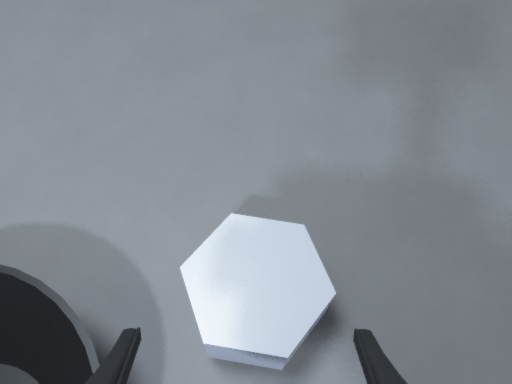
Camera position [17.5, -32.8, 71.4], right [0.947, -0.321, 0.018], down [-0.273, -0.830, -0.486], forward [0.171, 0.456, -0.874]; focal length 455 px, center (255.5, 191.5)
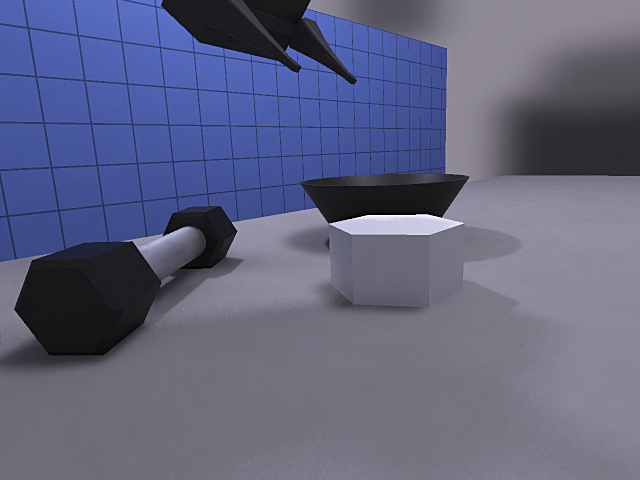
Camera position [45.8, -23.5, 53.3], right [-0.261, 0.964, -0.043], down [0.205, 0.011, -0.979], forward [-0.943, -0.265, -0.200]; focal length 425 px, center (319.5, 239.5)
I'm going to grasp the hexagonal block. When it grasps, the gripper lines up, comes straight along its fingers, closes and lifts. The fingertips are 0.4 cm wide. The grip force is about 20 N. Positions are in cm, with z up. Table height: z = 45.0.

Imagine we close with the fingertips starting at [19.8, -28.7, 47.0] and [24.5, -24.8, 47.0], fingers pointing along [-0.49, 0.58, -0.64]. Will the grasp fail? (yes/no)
yes
